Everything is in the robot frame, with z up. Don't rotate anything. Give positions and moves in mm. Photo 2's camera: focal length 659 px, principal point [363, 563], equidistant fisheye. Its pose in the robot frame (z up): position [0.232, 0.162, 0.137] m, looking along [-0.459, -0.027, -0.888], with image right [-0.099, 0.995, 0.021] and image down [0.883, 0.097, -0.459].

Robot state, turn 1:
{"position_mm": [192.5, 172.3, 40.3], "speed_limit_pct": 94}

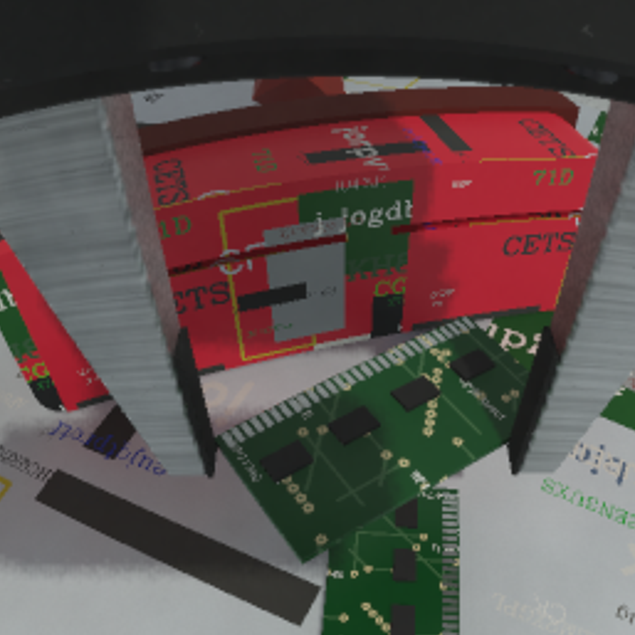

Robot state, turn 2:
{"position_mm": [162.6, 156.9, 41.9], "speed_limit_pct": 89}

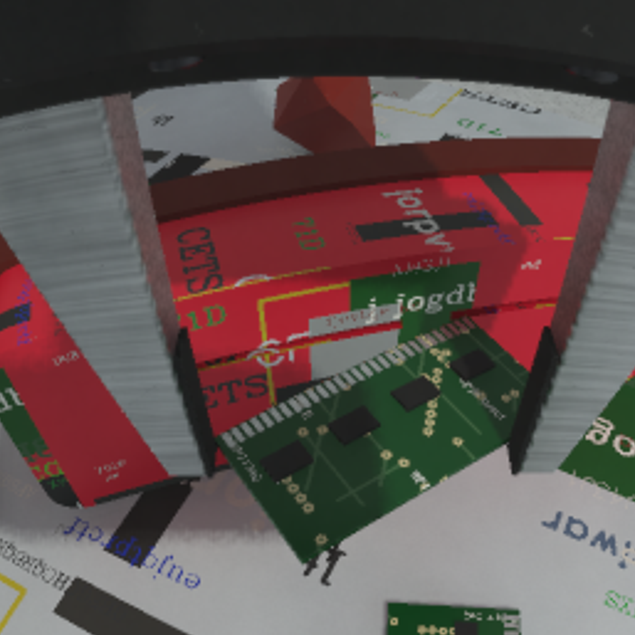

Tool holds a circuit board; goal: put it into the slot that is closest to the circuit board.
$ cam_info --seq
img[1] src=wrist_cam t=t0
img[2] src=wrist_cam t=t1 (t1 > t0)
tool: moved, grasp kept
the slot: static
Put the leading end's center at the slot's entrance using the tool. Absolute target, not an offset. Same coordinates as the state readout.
[153.8, 138.6, 37.1]
